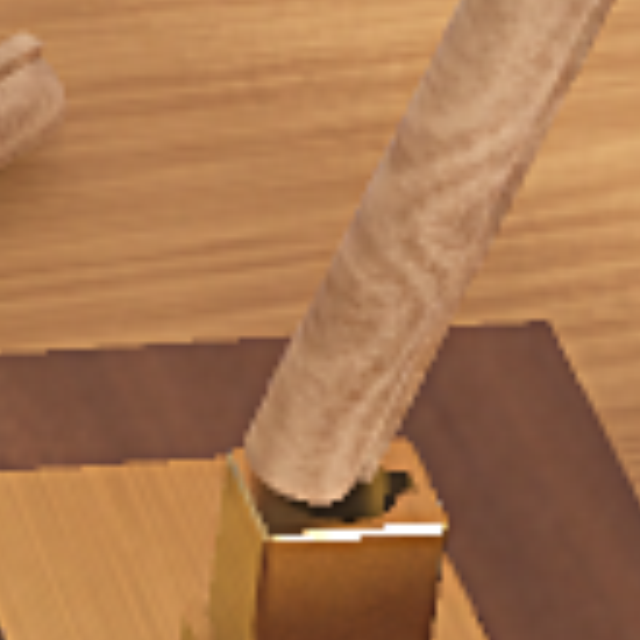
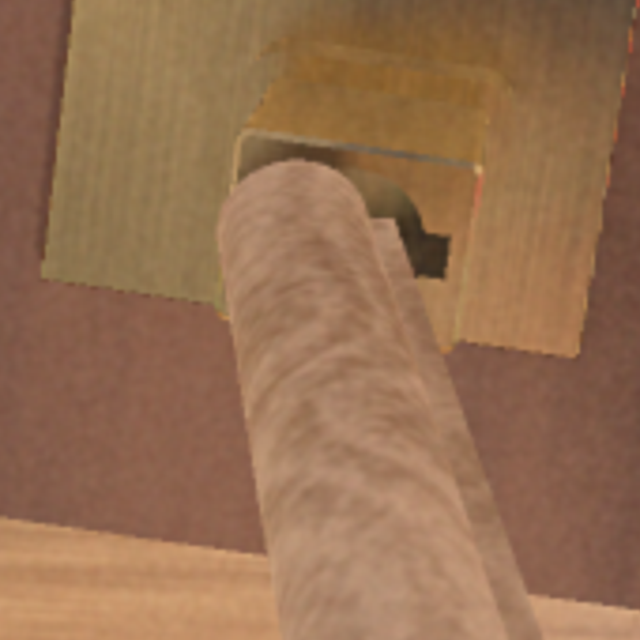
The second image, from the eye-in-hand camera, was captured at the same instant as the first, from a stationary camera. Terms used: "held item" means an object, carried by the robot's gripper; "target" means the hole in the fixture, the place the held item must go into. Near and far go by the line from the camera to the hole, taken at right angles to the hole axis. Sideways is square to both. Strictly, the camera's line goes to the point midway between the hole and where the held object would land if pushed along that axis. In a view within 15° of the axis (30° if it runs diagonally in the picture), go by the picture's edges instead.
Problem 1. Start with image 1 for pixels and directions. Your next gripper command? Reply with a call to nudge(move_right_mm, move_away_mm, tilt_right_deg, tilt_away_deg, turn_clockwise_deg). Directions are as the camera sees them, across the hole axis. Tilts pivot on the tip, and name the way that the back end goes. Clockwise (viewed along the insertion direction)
nudge(3.8, 0.3, -15, 2, 0)
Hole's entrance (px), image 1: (338, 486)
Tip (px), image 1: (297, 462)
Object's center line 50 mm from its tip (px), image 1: (516, 24)
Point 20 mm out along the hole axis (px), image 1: (364, 296)
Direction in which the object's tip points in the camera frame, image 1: [-0.40, 0.69, 0.60]
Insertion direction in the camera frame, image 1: [-0.15, 0.78, 0.61]
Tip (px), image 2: (293, 230)
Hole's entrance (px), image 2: (347, 243)
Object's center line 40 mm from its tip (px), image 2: (377, 580)
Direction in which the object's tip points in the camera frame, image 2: [-0.21, -0.34, 0.92]
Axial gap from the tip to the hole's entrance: 2 mm
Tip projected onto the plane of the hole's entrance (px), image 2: (296, 221)
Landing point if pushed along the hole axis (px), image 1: (294, 482)

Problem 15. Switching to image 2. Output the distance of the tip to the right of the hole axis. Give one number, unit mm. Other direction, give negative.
-4

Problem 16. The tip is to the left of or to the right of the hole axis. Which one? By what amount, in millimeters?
Left, 4 mm
